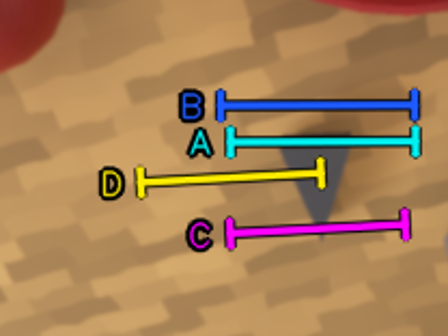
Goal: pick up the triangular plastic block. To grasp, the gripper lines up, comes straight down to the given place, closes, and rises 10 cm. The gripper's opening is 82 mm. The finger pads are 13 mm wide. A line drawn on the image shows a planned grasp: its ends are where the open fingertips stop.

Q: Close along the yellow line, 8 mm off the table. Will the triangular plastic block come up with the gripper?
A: No
